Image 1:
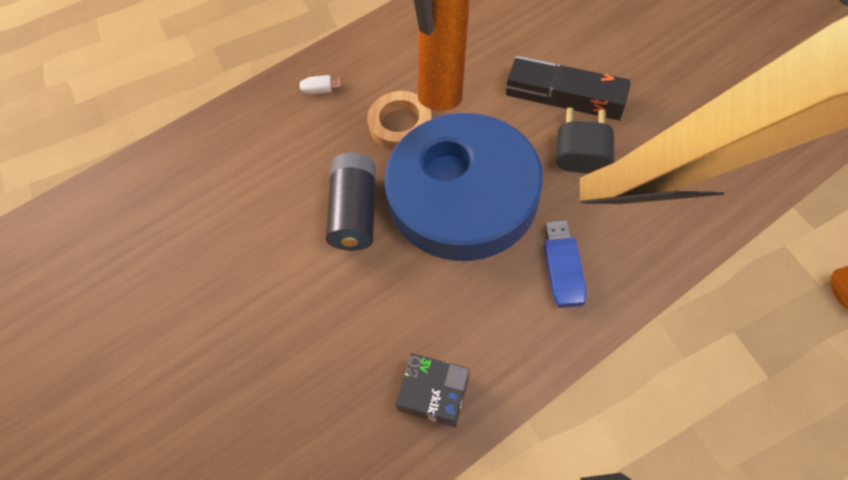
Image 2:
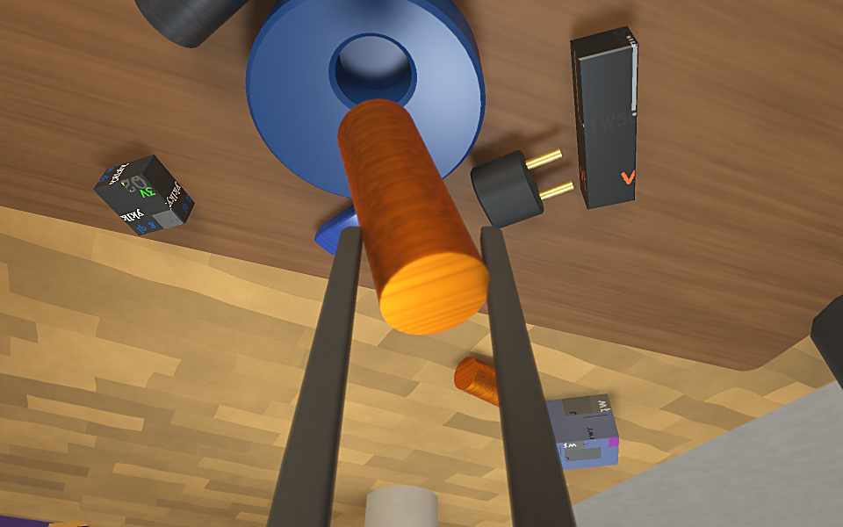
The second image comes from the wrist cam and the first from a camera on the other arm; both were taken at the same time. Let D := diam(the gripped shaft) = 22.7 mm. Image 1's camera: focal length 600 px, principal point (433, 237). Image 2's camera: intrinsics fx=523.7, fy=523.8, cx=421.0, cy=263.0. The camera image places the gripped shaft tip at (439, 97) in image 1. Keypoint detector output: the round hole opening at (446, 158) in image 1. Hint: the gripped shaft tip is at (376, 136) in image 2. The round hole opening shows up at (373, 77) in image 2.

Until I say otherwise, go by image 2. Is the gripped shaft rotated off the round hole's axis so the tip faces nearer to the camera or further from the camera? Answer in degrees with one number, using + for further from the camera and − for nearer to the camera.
+6
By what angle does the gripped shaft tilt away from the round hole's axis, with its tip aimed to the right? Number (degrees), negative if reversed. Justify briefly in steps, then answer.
Tip at (376, 136)
50 mm back along its center line: (418, 247)
If it were straight, that would be at (363, 262)
The difference has a component of 51.3 px to the right
At about 4.52 px/mm, that's 51.3 / 4.52 = 11.3 mm
Its back end leans asin(11.3 / 50) = 13° that way, so its tip points to the left
Answer: -13
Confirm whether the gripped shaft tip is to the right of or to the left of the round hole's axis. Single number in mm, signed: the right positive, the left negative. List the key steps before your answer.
Tip at (376, 136), round hole at (373, 77)
Gap along the axis ≈ 44.6 mm
Pushed straight in, it lands at (384, 64)
Its miss has a component of 9.9 px to the right
Scale that way ≈ 2.88 px/mm
Offset = 9.9 / 2.88 = 3.4 mm
Answer: +3.4
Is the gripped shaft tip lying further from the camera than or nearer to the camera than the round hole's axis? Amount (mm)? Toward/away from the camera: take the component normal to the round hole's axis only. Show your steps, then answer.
Image 2: tip at (376, 136), round hole at (373, 77)
Image 1: tip at (439, 97), round hole at (446, 158)
Let g be the gap along the axis, d the offset away from image 2's camera, and s the offset to the right in image 2
s ≈ 3.4 mm
In image 2 it looks 15.7 mm out along the axis: 0.46 g + 0.89 d - 0.02 s = 15.7
In image 1 it looks 30.9 mm out along the axis: 0.58 g - 0.59 d + 0.56 s = 30.9
Solving: g = 44.6 mm, d = -5.3 mm
Answer: Nearer, 5.3 mm
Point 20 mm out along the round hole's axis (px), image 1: (444, 136)
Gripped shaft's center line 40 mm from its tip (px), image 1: (443, 23)
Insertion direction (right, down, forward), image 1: [0.06, 0.46, 0.88]
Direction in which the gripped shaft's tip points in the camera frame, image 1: [-0.03, 0.66, 0.75]
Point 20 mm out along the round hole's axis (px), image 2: (369, 106)
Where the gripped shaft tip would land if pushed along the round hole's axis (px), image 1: (443, 149)
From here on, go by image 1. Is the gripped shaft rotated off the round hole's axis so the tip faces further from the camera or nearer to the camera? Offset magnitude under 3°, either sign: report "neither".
Nearer
